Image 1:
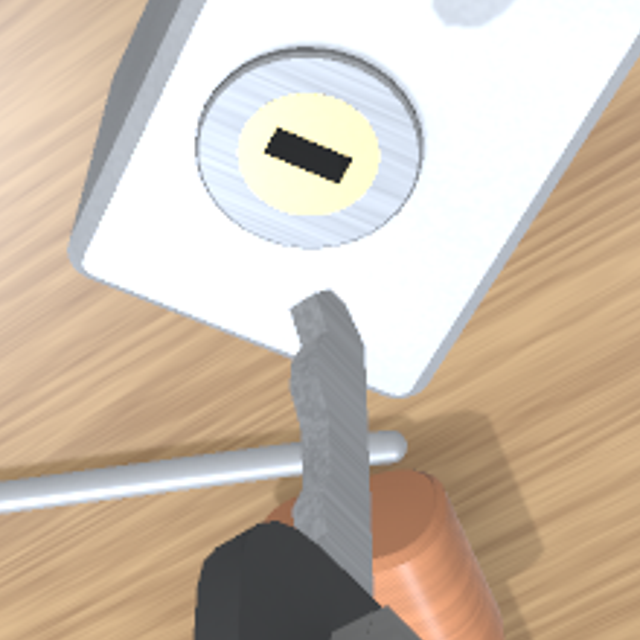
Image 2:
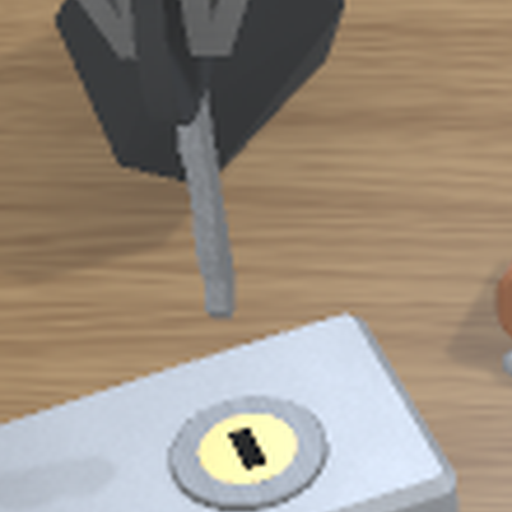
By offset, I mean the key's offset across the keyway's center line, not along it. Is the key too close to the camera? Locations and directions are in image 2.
No.
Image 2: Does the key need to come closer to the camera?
Yes.
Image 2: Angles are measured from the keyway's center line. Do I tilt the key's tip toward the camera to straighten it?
No.
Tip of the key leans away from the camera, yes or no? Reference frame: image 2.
No
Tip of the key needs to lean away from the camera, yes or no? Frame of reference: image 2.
Yes
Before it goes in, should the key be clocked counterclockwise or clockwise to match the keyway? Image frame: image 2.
counterclockwise
